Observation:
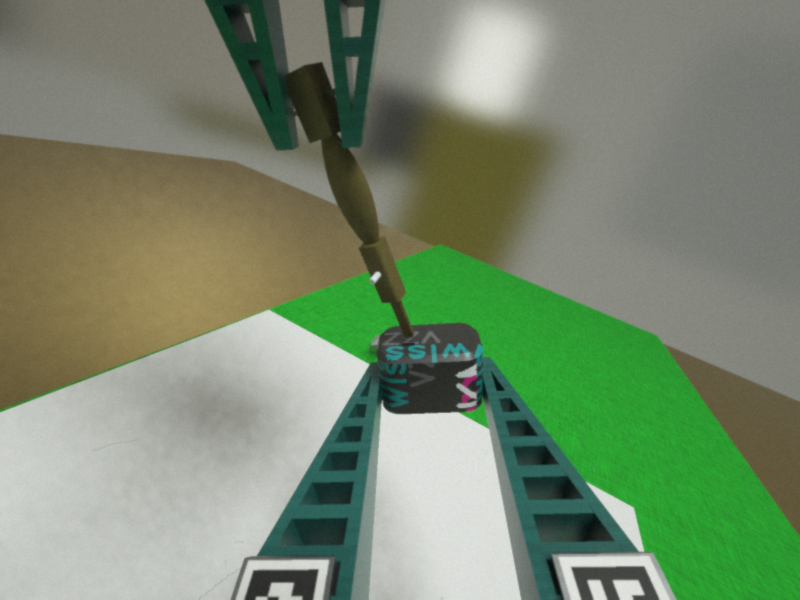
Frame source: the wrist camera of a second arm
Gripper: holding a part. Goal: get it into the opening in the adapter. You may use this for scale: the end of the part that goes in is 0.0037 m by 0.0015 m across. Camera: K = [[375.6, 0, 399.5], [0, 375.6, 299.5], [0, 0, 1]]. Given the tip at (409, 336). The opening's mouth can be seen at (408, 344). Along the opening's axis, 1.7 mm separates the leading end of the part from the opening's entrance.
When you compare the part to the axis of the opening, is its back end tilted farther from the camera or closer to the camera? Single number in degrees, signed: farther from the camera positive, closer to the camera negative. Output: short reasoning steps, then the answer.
If it were straight, the part would be seen about 60° from end-on
It's seen about 57° from end-on
Its back end leans 60 - 57 = 3° closer to the camera, so its tip points farther from the camera
=> -3
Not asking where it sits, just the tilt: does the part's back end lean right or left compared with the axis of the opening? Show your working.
Tip at (409, 336)
50 mm back along its center line: (343, 173)
If it were straight, that would be at (395, 159)
The difference has a component of 51.8 px left
At about 4.14 px/mm, that's 51.8 / 4.14 = 12.5 mm
Its back end leans asin(12.5 / 50) = 14° that way, so its tip points right
=> Left
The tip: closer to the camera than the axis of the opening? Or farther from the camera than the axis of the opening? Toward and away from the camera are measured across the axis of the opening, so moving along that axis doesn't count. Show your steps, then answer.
Tip at (409, 336), opening at (408, 344)
Gap along the axis ≈ 1.7 mm
Pushed straight in, it lands at (410, 341)
Its miss has a component of 2.5 px farther from the camera
Scale that way ≈ 1.75 px/mm
Offset = 2.5 / 1.75 = 1.4 mm
=> Farther
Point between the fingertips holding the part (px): (320, 147)
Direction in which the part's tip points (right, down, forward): [0.33, 0.83, 0.46]
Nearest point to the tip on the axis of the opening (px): (407, 339)
